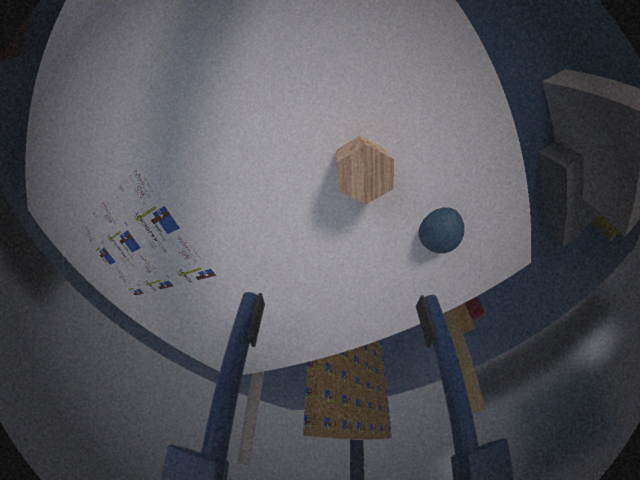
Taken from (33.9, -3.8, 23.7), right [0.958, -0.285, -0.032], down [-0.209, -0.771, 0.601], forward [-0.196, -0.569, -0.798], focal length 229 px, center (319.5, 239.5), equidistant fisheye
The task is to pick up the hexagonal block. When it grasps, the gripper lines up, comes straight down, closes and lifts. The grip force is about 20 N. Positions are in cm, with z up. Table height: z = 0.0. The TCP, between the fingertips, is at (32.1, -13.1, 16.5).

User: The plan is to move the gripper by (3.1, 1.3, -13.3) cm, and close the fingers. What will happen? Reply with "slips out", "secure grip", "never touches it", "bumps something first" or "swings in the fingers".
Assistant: secure grip

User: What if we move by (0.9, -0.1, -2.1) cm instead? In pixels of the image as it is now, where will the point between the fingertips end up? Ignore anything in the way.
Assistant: (356, 271)

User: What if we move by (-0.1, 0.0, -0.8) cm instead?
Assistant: (340, 290)
